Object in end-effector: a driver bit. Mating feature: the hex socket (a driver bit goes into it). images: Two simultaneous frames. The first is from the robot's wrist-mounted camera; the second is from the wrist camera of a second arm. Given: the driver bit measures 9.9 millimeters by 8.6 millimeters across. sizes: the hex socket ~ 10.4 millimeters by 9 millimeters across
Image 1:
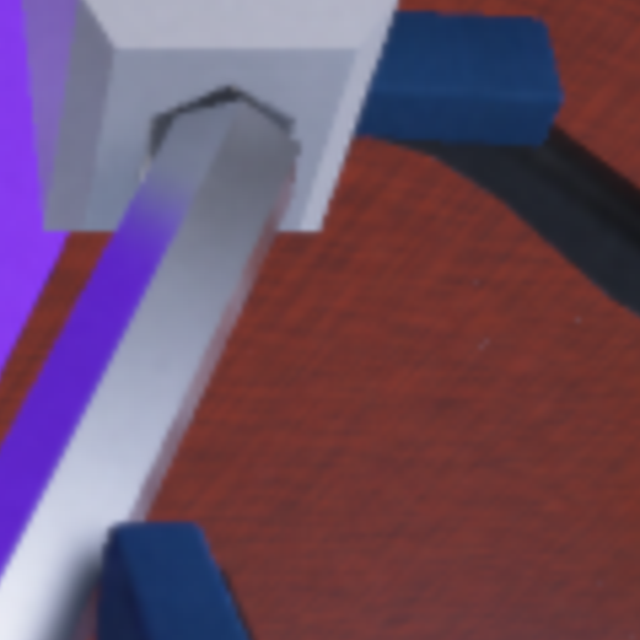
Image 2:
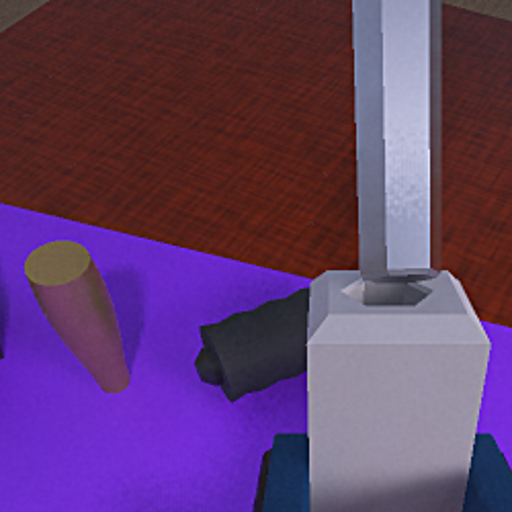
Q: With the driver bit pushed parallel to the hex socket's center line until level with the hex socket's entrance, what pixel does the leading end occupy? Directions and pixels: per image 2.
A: (400,293)

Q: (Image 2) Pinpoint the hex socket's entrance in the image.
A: (387,290)

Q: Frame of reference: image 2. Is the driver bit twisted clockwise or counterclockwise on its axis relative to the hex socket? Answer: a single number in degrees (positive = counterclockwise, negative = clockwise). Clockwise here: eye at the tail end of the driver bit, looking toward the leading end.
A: 5

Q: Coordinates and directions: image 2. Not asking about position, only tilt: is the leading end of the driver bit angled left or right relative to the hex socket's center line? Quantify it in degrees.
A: Right, 5°

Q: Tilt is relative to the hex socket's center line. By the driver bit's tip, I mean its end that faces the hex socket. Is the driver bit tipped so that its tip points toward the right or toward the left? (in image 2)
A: Its tip points toward the right.

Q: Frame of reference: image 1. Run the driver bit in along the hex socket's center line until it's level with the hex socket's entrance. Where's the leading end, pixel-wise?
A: (233,135)

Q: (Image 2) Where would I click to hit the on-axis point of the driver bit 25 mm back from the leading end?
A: (397,44)

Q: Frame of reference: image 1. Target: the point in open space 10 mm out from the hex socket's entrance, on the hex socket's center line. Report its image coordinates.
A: (232,257)

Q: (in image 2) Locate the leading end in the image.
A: (401,279)

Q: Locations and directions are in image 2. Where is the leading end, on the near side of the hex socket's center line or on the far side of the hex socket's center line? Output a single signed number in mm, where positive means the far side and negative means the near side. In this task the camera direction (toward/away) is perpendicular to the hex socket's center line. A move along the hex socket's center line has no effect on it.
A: -0.9

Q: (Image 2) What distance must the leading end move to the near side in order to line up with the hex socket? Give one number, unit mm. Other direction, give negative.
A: -0.9

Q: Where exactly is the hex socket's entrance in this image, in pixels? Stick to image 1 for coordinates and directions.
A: (213,152)

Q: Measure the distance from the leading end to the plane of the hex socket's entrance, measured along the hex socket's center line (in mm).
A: 1.8 mm

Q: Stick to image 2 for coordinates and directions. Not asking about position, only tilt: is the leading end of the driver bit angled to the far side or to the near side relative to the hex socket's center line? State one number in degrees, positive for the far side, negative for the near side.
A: -25

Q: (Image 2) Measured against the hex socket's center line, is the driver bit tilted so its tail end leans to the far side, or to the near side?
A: Far side

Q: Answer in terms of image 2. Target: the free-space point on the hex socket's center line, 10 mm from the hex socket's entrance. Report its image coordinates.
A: (392,202)

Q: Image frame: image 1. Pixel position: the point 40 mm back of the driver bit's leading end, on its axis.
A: (10,611)

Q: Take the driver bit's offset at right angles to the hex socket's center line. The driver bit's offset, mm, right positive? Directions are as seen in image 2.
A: 1.6 mm

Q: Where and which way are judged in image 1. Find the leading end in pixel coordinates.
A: (237,153)

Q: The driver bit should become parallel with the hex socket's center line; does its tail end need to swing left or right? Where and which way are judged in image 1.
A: Right

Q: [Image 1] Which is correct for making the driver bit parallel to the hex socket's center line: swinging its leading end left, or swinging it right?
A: Left

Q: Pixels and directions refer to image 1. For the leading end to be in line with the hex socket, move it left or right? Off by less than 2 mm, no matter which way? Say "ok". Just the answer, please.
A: ok

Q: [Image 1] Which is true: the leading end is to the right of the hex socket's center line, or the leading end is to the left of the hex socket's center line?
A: Right

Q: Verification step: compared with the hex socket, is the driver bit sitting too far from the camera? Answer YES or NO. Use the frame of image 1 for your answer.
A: NO
